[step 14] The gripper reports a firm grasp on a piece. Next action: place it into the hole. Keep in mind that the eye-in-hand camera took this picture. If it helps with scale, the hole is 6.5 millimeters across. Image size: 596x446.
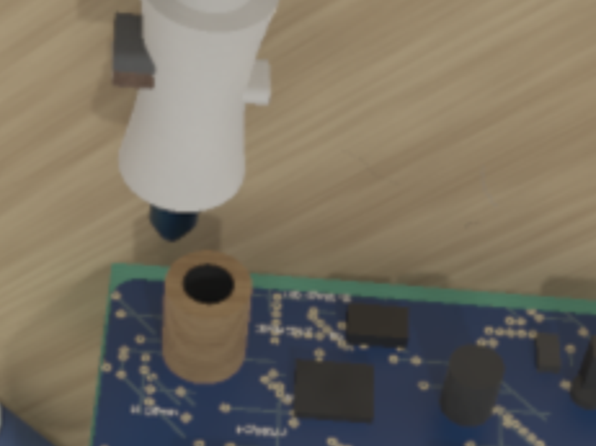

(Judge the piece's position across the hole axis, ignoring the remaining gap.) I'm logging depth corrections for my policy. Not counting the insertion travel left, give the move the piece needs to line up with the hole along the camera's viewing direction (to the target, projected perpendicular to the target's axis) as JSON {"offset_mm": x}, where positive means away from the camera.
{"offset_mm": -3}
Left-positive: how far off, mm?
5 mm
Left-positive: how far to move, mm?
-5 mm
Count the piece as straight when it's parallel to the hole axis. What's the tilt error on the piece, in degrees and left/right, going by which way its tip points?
4° left
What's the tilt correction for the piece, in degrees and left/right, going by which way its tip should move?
4° right
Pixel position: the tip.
x=170, y=232
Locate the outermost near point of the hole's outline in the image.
x=207, y=304
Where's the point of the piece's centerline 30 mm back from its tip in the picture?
x=198, y=55
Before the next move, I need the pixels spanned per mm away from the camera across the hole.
6.4
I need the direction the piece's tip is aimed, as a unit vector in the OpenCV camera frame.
[-0.13, 0.61, 0.78]
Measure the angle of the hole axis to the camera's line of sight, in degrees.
38°
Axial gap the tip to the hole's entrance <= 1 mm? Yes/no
No
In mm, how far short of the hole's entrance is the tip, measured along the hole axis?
6 mm
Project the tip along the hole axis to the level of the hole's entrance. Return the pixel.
x=169, y=265
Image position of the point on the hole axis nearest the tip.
x=210, y=250
